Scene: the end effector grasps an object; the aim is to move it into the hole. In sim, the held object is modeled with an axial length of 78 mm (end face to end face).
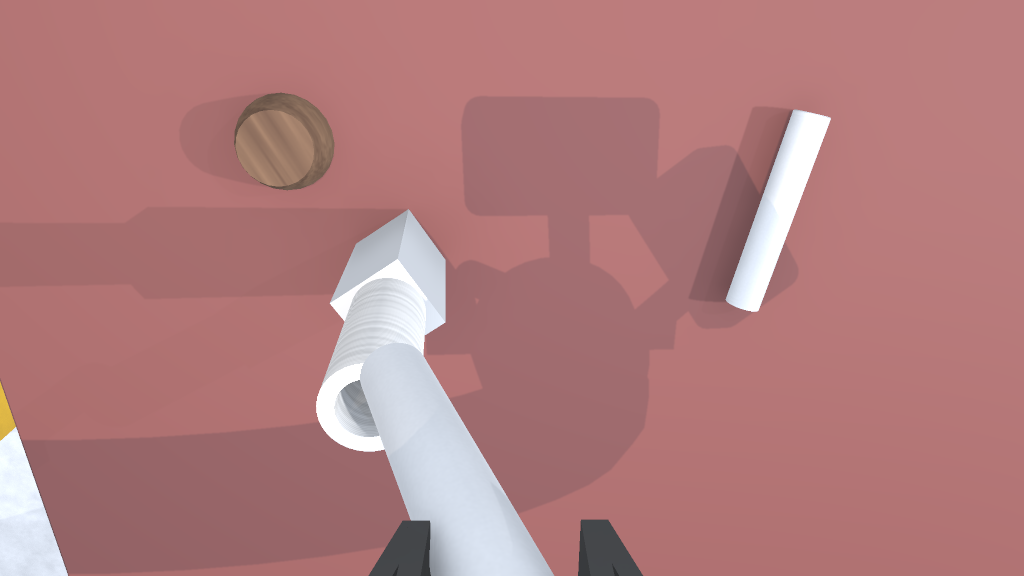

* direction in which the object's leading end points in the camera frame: [-0.37, -0.34, 0.86]
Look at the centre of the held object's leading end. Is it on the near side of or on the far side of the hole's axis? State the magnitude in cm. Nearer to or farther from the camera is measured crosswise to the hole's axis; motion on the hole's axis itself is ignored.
near side, 1.57 cm
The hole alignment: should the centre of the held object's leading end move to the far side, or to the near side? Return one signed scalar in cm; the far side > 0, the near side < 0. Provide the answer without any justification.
1.57
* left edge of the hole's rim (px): [334, 403]
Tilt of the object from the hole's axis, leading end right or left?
left
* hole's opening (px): [368, 408]
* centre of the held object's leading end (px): [394, 373]
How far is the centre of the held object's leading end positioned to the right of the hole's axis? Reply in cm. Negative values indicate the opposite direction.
0.40
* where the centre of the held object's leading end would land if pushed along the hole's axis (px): [397, 349]
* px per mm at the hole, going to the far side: 3.9
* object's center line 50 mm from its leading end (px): [474, 542]
